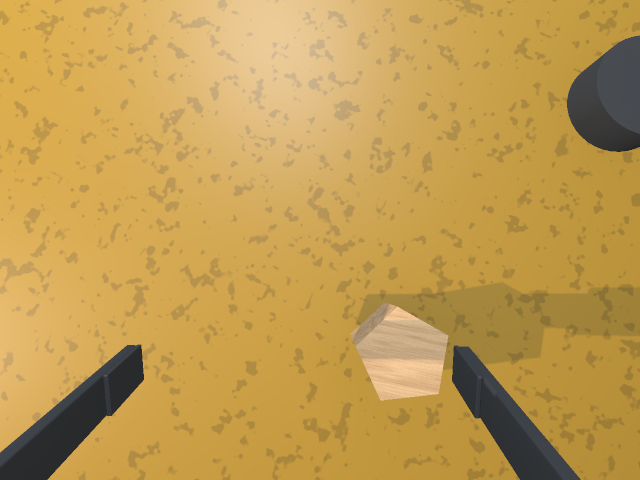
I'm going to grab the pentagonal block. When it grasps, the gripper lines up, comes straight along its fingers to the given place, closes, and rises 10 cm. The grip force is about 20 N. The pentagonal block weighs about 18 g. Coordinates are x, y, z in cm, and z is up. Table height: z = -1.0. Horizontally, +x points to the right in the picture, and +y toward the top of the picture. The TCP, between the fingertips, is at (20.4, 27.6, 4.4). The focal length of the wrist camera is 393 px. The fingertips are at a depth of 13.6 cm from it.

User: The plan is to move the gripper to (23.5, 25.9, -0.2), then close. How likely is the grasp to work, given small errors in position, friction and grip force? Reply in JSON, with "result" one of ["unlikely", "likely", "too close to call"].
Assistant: {"result": "likely"}
